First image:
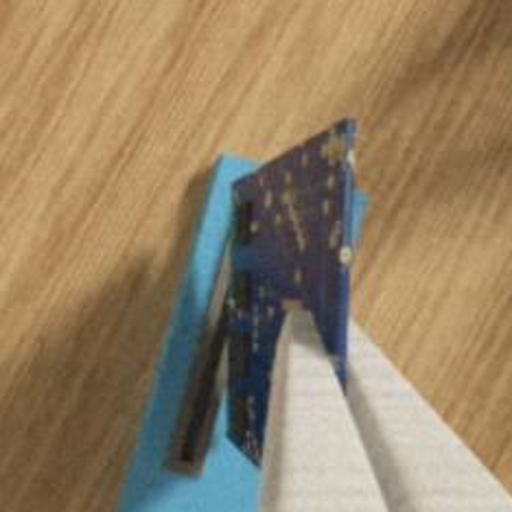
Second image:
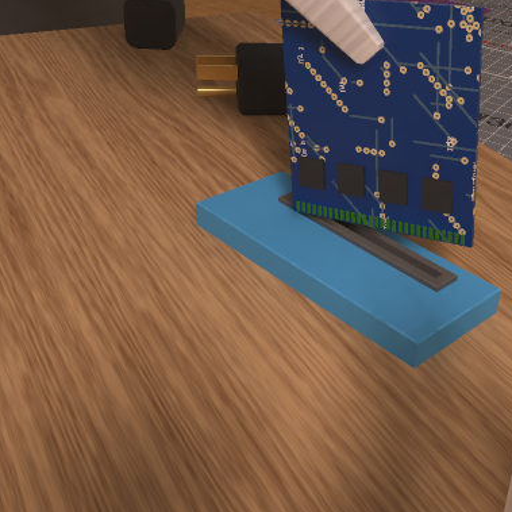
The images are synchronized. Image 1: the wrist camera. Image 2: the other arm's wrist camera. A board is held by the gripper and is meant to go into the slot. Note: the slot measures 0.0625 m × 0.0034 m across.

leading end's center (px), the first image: (231, 311)
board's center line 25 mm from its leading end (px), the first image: (259, 317)
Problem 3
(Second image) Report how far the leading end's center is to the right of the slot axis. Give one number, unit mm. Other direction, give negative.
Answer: 5.0
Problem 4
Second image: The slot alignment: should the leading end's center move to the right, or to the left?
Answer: left
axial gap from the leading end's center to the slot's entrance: 4.9 mm
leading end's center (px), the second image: (378, 227)
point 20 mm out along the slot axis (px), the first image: (241, 335)
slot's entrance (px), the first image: (219, 338)
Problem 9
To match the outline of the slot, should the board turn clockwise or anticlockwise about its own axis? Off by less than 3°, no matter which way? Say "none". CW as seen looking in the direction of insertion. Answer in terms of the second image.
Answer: clockwise
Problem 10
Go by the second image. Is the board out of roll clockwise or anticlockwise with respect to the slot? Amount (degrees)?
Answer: 16° anticlockwise
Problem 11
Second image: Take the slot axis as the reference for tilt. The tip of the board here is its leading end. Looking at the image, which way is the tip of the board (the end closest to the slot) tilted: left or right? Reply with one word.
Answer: right
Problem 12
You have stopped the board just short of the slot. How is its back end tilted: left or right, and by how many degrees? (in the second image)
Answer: Left, 6°
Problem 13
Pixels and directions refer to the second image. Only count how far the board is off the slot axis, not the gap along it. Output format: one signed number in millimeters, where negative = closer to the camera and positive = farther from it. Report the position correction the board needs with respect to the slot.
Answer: 4.1
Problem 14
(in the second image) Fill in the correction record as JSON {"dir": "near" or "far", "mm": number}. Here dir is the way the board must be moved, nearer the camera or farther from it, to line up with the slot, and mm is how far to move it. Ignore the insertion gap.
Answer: {"dir": "far", "mm": 4.1}
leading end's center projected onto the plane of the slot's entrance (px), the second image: (377, 241)
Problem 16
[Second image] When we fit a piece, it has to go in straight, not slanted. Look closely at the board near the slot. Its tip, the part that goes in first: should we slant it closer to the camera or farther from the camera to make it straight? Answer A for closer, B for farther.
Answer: B
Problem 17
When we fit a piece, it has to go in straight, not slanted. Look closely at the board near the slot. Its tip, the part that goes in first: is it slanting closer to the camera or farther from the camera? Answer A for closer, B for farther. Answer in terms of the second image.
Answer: A
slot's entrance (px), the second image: (362, 232)
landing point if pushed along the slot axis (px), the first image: (226, 313)
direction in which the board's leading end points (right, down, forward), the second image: [0.03, 0.91, 0.42]
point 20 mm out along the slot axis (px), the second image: (367, 176)
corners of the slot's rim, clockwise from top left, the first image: (247, 215), (260, 219), (191, 463), (178, 460)
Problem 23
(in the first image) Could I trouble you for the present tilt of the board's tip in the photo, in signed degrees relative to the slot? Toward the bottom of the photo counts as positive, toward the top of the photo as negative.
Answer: -7°
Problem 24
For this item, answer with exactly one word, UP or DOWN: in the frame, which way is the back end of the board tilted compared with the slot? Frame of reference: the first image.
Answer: DOWN
